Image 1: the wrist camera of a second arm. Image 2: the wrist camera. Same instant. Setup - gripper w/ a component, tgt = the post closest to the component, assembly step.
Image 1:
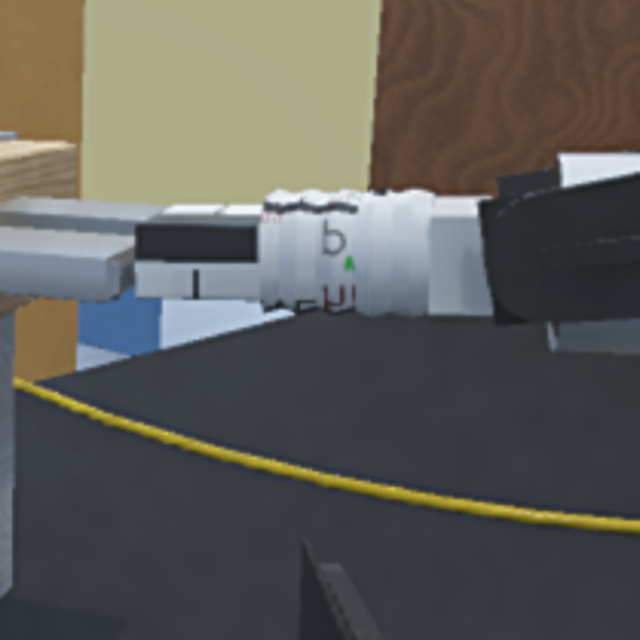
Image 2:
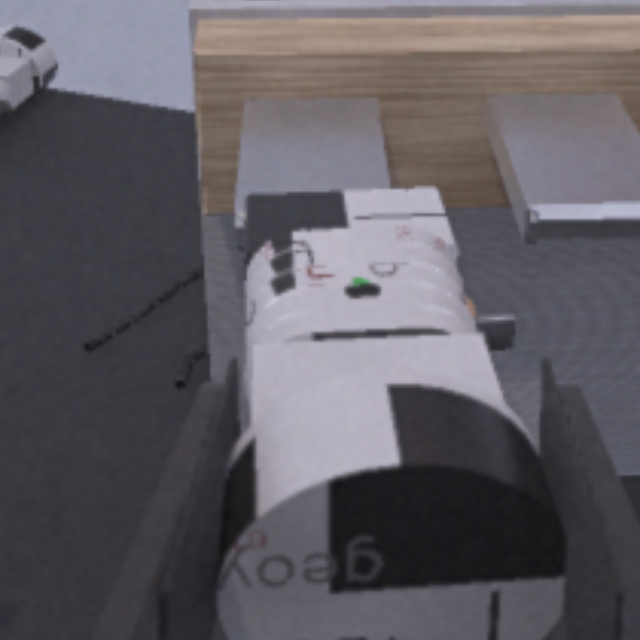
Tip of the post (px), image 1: (139, 269)
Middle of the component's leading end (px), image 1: (157, 248)
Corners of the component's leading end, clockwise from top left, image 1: (133, 224), (177, 204), (178, 269), (135, 299)
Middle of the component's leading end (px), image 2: (343, 223)
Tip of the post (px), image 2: (314, 235)
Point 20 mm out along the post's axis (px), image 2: (317, 308)
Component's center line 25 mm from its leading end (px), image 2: (355, 308)
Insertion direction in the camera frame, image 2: [-0.07, -0.43, 0.90]
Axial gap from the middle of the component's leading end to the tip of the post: 1.7 mm
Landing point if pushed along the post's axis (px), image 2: (342, 218)
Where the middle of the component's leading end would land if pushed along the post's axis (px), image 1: (147, 247)

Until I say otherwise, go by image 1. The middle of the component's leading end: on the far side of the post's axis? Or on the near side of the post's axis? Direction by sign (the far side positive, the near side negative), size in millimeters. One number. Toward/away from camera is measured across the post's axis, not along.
3.8

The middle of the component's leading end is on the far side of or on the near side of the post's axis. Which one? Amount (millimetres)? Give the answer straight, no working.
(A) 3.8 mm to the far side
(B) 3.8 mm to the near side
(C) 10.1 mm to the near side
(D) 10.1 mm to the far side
A

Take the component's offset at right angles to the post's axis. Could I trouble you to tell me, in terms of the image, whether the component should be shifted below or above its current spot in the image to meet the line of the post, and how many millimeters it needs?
Below, 3.7 mm

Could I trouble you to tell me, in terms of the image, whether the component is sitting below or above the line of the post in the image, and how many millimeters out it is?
Above, 3.7 mm

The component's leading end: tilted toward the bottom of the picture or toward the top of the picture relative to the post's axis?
Down

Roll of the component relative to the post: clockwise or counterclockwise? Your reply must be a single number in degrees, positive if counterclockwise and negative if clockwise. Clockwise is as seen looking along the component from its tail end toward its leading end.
0
